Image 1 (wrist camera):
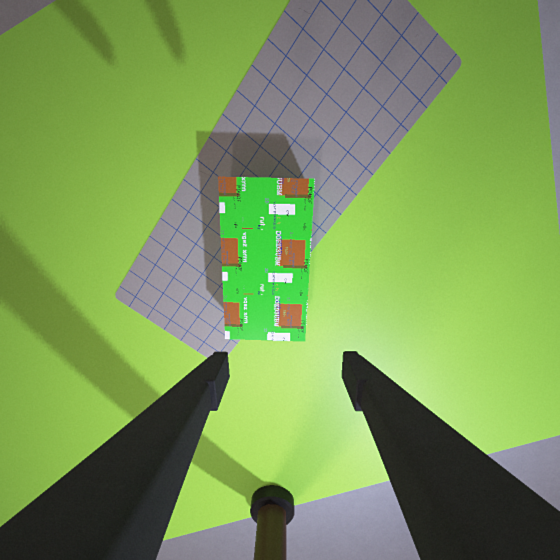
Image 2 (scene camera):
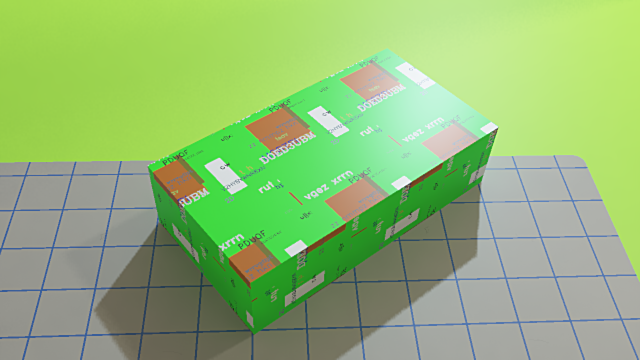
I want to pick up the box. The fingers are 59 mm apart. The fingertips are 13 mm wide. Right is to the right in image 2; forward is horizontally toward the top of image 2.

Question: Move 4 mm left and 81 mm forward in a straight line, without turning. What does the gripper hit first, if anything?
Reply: Nothing
